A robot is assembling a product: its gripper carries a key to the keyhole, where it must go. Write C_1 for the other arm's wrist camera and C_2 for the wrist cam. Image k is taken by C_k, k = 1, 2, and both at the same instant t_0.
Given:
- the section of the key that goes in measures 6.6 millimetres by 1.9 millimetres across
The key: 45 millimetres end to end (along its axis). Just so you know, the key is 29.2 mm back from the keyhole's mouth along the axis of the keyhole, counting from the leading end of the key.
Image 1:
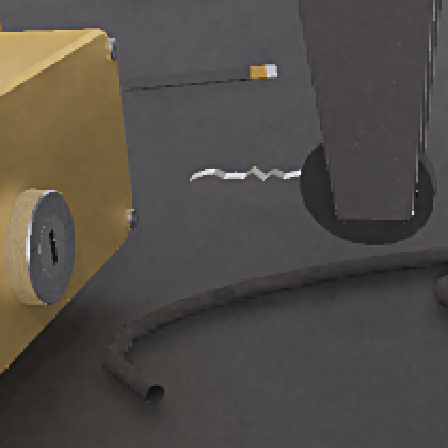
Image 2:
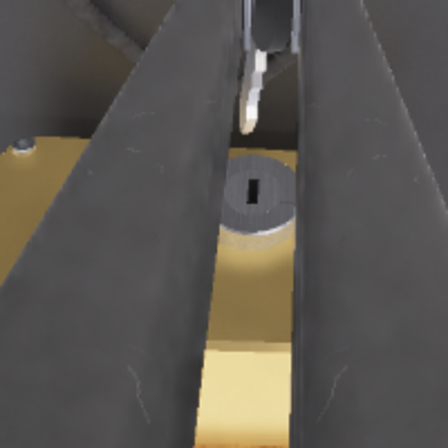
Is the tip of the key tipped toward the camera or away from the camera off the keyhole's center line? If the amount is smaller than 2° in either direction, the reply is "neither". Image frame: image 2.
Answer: neither
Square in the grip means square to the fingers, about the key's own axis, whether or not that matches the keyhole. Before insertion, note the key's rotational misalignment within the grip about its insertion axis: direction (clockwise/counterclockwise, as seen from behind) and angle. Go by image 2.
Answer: Counterclockwise, 16°
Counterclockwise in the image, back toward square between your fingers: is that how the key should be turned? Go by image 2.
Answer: No
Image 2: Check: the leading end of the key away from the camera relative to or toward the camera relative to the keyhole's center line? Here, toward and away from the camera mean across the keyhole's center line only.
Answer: toward
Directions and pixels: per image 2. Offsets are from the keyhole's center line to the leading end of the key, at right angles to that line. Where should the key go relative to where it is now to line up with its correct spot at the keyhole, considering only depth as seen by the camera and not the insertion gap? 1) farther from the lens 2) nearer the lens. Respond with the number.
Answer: 1
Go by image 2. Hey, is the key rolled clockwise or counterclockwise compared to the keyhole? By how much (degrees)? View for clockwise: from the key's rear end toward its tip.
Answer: counterclockwise, 16°
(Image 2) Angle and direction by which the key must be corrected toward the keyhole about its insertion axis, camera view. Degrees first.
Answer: 16° clockwise
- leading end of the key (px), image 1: (192, 182)
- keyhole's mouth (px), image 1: (53, 247)
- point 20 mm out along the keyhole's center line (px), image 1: (148, 250)
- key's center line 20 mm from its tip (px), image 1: (295, 184)
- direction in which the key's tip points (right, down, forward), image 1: [-0.92, -0.06, 0.38]
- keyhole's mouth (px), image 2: (253, 191)
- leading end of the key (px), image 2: (245, 129)
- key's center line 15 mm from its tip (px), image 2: (255, 65)
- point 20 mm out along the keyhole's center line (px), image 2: (260, 120)
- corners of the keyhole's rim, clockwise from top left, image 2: (249, 179), (259, 179), (257, 204), (246, 203)
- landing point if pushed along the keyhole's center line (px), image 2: (235, 239)
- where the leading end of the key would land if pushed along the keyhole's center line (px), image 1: (50, 180)
